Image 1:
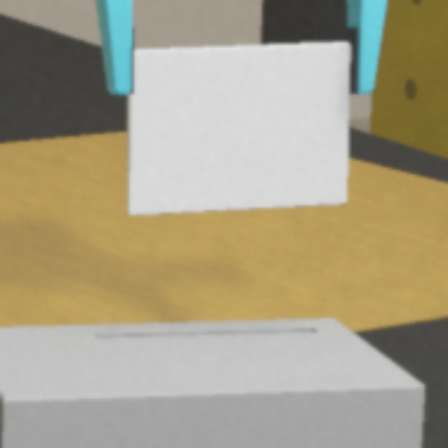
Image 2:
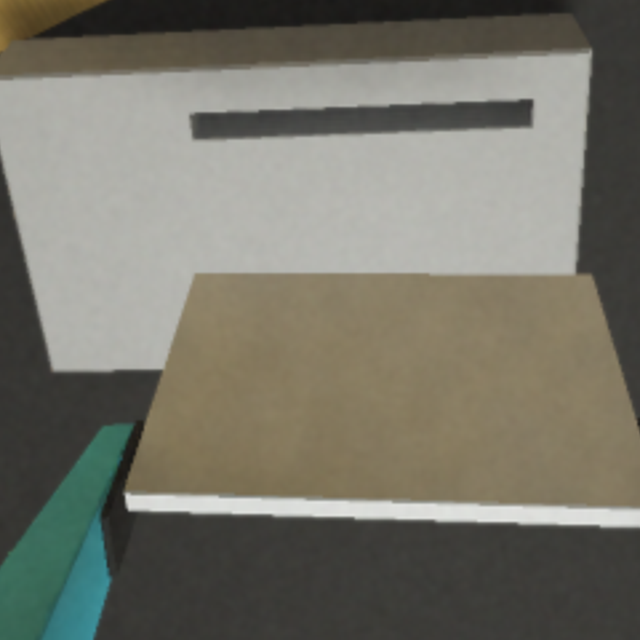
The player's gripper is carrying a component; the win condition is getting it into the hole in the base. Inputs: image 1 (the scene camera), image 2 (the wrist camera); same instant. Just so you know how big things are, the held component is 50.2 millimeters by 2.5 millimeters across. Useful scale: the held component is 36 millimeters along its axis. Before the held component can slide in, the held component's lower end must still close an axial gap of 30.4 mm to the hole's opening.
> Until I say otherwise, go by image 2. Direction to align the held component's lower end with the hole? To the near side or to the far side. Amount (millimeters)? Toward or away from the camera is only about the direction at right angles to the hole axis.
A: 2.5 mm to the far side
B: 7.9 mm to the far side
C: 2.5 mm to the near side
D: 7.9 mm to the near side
D

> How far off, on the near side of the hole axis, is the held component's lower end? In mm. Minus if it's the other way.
-7.9

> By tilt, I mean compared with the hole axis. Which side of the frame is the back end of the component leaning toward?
Left

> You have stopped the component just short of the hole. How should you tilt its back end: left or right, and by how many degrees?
Right, 2.2°

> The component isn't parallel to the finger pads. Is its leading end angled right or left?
right
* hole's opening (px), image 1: [206, 332]
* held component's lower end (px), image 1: [237, 208]
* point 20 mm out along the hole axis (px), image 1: [210, 246]
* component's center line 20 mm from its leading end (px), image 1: [239, 119]
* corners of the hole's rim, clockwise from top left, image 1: [92, 332], [312, 326], [318, 331], [97, 337]
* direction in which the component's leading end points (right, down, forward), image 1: [-0.01, 0.98, 0.19]
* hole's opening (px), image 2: [359, 120]
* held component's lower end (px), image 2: [388, 280]
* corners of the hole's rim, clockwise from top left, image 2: [188, 113], [533, 99], [532, 126], [192, 139]
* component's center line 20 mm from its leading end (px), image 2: [386, 389]
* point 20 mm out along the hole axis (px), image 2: [359, 186]
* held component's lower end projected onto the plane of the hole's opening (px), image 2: [383, 165]
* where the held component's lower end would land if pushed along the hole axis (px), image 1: [231, 340]
